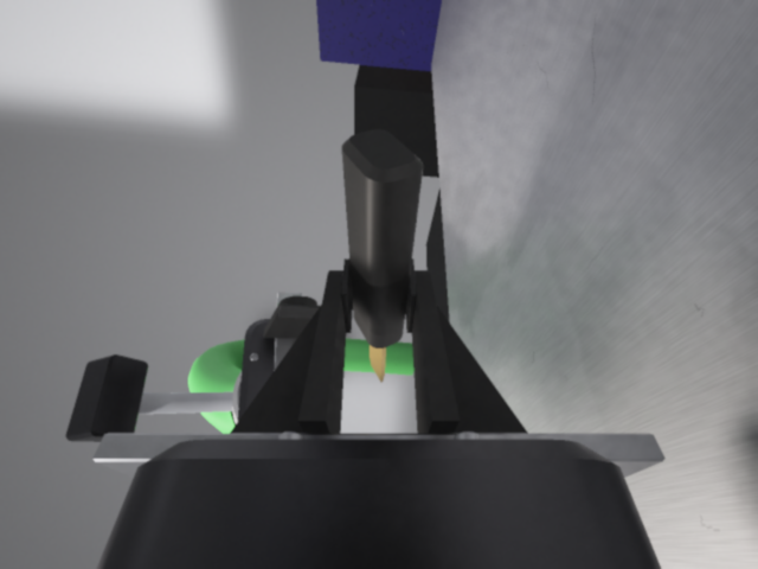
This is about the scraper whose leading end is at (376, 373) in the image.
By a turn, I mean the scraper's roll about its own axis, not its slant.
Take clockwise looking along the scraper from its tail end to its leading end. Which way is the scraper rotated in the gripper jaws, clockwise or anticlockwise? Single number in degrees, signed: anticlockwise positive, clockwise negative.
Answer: 28.1
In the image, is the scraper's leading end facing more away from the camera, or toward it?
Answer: away
